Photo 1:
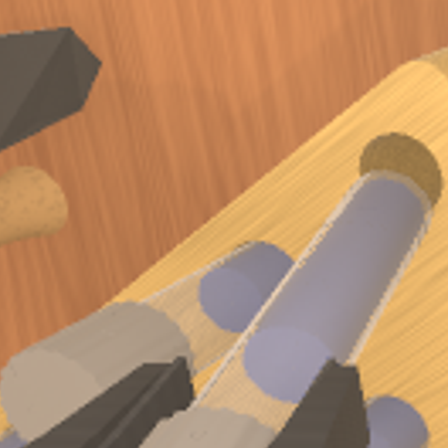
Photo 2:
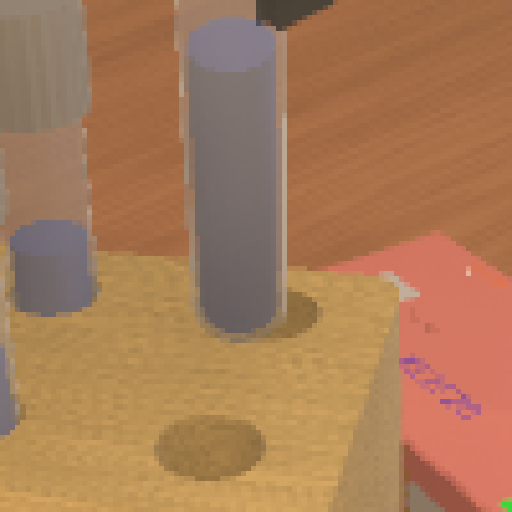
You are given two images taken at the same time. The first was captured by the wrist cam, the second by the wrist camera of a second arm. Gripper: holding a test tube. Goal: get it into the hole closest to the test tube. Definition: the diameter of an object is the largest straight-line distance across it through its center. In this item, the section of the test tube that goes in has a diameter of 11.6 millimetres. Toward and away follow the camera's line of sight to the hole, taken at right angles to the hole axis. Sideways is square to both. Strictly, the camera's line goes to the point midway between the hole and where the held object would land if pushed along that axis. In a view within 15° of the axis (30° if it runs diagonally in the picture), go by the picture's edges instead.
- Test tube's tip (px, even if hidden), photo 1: (391, 206)
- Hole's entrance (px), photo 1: (400, 176)
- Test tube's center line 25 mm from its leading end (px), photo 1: (335, 293)
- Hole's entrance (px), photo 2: (270, 313)
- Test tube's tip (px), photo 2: (239, 312)
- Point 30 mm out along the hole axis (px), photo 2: (260, 94)
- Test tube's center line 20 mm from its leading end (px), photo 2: (235, 190)
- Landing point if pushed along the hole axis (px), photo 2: (240, 321)
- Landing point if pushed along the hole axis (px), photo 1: (395, 203)

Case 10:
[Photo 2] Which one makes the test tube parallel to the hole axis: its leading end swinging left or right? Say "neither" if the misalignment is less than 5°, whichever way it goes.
neither

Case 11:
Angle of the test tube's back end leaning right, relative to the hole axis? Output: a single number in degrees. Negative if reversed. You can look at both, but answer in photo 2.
1

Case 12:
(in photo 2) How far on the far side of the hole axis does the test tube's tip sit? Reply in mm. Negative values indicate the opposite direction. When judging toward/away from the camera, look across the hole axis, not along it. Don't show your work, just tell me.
-1.6

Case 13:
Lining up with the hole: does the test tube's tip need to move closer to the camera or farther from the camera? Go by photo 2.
Farther

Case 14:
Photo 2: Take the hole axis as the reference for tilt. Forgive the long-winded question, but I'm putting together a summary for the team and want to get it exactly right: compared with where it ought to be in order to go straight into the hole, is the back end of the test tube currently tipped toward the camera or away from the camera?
Toward

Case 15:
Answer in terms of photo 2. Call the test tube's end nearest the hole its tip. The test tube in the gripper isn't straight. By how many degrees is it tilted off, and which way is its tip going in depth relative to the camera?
14°, tip away from the camera

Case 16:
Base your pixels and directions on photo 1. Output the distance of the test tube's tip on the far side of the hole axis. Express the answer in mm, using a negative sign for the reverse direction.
3.0

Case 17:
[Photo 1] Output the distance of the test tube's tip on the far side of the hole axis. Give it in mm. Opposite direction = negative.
3.0
